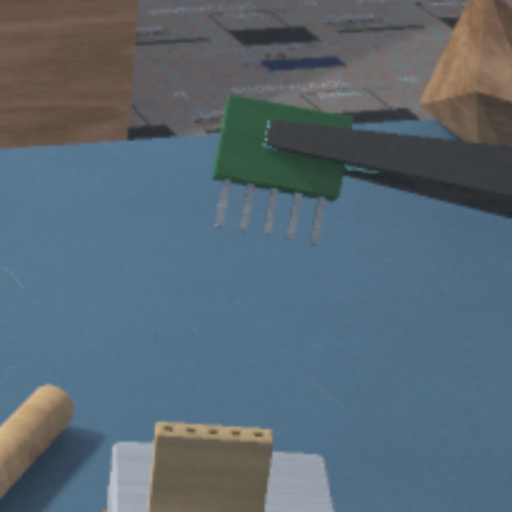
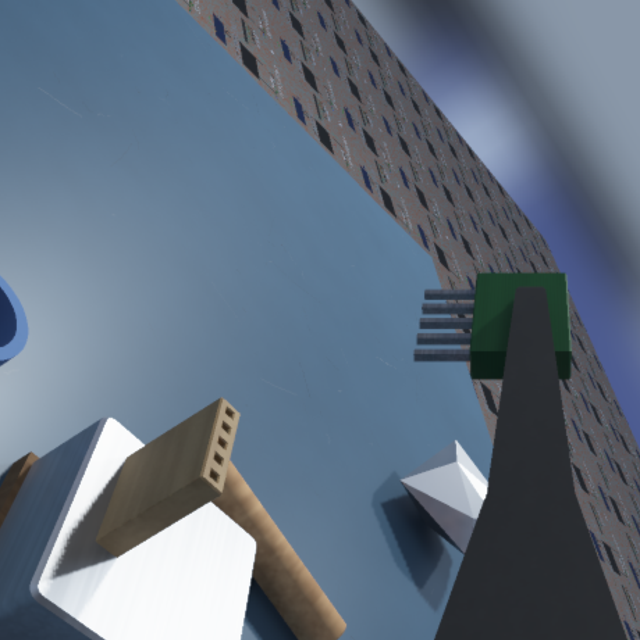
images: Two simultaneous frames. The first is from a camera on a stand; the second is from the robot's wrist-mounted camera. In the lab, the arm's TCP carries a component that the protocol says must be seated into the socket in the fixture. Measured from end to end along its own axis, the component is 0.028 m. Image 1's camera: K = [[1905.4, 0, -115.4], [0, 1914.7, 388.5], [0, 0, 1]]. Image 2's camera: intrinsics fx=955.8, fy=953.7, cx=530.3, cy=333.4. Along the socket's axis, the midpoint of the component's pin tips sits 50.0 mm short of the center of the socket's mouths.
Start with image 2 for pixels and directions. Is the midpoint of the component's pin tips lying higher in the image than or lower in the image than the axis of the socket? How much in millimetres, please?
Lower, 0.4 mm

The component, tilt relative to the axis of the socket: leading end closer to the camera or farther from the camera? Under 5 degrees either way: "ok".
Closer

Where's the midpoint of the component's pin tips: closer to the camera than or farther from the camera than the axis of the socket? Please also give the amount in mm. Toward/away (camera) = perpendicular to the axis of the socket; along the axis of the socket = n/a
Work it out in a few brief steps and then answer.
Image 2: leading end at [419, 323], socket at [222, 443]
Image 1: leading end at [266, 235], socket at [214, 431]
Let g be the gap along the axis, d the offset away from image 2's camera, and s the offset downward in image 2
s ≈ 0.4 mm
In image 2 it looks 40.4 mm out along the axis: 0.87 g + 0.49 d = 40.4
In image 1 it looks 5.9 mm across the axis (right is positive): -0.94 d + 0.35 s = 5.9
Solving: g = 49.9 mm, d = -6.1 mm
Answer: Closer, 6.1 mm

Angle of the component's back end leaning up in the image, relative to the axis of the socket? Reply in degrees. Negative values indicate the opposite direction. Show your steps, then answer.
Leading end at [419, 323]
20 mm back along its center line: [528, 323]
If it were straight, that would be at [510, 267]
The difference has a component of 57.4 px down in the image
At about 5.46 px/mm, that's 57.4 / 5.46 = 10.5 mm
Its back end leans asin(10.5 / 20) = 32° that way, so its leading end points up in the image
Answer: -32

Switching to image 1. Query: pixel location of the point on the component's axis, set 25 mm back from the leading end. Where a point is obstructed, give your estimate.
[287, 119]

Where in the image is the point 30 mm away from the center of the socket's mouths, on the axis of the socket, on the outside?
[228, 312]

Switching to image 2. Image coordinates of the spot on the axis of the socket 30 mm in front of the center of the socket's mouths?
[342, 368]

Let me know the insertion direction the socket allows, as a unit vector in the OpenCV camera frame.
[-0.84, 0.50, 0.19]

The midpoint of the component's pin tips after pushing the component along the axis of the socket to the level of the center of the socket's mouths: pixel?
[209, 453]

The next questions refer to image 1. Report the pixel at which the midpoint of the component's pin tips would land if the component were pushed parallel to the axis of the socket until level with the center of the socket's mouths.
[240, 438]

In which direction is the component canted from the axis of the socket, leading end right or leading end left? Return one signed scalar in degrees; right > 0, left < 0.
-3

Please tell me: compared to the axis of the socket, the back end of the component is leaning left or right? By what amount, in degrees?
Right, 3 degrees

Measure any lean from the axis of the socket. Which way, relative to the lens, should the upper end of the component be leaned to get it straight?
Toward the lens

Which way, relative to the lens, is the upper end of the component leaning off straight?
Away from the lens
